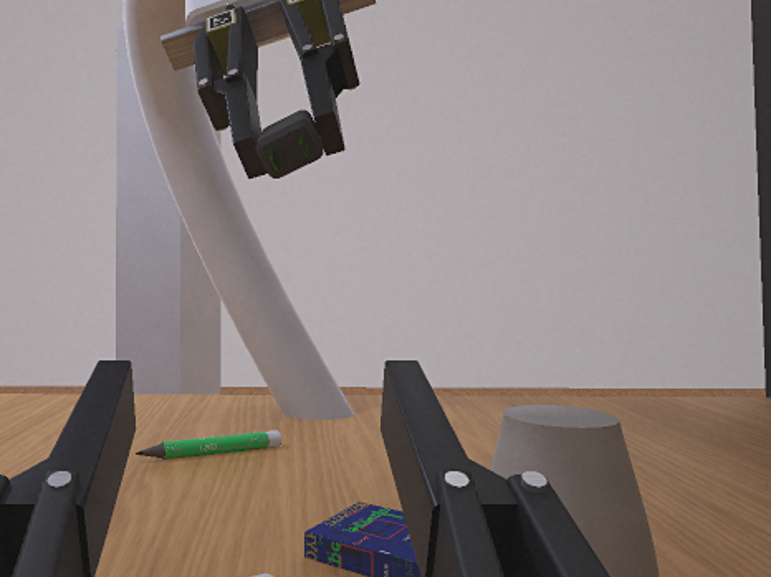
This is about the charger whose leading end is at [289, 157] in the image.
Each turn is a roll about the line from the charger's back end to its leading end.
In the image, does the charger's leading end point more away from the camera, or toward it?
Toward
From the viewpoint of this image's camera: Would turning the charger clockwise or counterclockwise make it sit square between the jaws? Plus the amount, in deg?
Clockwise, 9°
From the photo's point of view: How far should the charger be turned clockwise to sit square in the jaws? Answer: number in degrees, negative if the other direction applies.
+9
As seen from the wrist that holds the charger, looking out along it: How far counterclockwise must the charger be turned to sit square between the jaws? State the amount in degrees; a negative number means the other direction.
+9
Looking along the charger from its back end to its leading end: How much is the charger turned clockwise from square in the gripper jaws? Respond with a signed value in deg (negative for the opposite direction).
+9
